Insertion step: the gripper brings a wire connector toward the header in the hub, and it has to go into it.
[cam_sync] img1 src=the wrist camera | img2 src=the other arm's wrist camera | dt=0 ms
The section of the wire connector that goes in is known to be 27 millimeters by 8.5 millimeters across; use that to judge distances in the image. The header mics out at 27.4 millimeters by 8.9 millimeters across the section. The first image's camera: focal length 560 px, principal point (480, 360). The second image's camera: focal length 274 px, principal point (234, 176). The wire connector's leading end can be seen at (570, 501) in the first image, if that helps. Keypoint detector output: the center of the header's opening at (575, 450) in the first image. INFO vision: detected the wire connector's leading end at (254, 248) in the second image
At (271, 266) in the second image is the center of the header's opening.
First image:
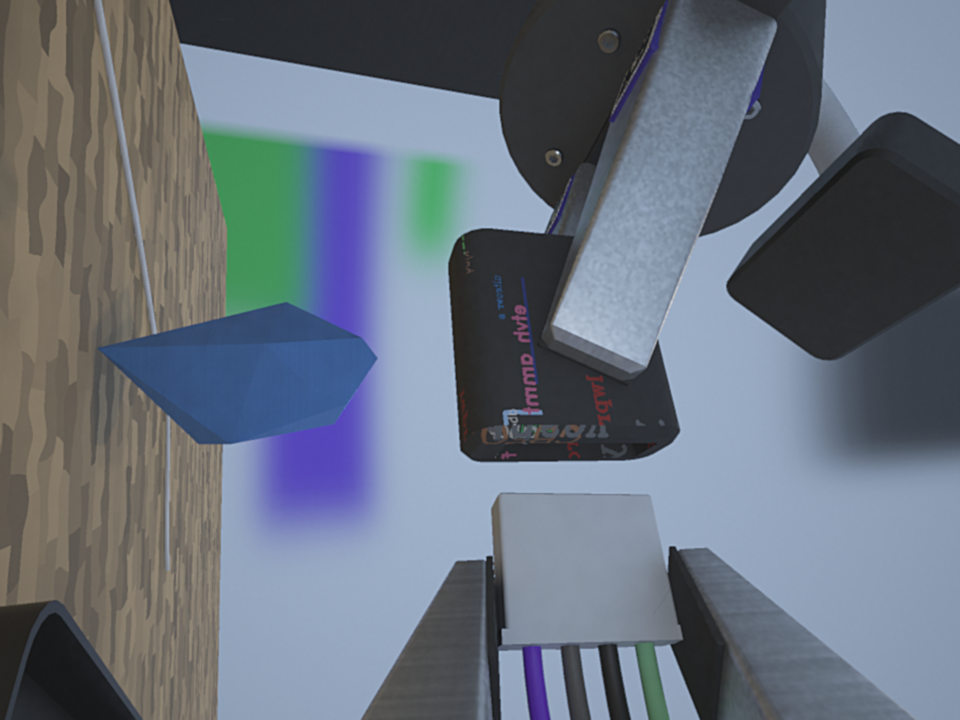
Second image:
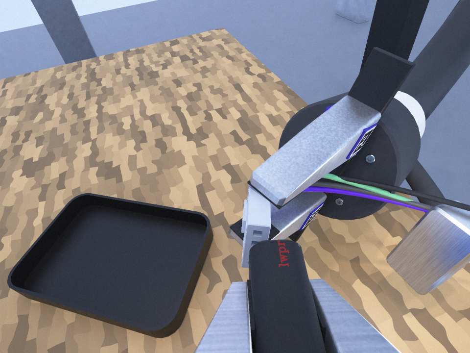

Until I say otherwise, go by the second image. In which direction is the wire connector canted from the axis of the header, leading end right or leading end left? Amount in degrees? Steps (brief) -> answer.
Leading end at (254, 248)
20 mm back along its center line: (256, 211)
If it were straight, that would be at (251, 208)
The difference has a component of 4.7 px right
At about 2.29 px/mm, that's 4.7 / 2.29 = 2.1 mm
Its back end leans asin(2.1 / 20) = 6° that way, so its leading end points left
Final answer: 6 degrees left
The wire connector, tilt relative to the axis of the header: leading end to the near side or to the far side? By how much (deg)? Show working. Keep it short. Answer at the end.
Leading end at (254, 248)
20 mm back along its center line: (256, 211)
If it were straight, that would be at (251, 208)
The difference has a component of 2.4 px to the far side
At about 1.49 px/mm, that's 2.4 / 1.49 = 1.6 mm
Its back end leans asin(1.6 / 20) = 5° that way, so its leading end points to the near side
Final answer: 5 degrees to the near side
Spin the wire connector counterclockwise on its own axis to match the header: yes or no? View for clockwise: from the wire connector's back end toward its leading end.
No
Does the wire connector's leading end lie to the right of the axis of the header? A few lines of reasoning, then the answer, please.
Leading end at (254, 248), header at (271, 266)
Gap along the axis ≈ 7.4 mm
Pushed straight in, it lands at (256, 266)
Its miss has a component of 14.9 px left
Scale that way ≈ 2.77 px/mm
Offset = 14.9 / 2.77 = 5.4 mm
Final answer: No
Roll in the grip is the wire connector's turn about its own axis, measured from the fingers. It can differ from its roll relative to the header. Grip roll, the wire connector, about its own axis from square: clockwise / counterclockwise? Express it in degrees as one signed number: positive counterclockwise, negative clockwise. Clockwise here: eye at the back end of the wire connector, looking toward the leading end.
-11
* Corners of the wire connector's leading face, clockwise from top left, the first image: (498, 491), (652, 493), (633, 509), (490, 508)
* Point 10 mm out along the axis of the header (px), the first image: (585, 509)
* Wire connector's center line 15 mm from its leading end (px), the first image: (581, 592)
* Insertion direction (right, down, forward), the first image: [-0.08, -0.90, 0.43]
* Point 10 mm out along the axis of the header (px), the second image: (268, 242)
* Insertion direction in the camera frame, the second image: [0.02, 0.68, -0.74]
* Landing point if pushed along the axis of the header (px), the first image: (563, 459)
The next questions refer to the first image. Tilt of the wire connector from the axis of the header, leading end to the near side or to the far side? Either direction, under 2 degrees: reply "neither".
Far side
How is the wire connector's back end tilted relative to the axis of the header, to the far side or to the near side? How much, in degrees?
7 degrees to the near side
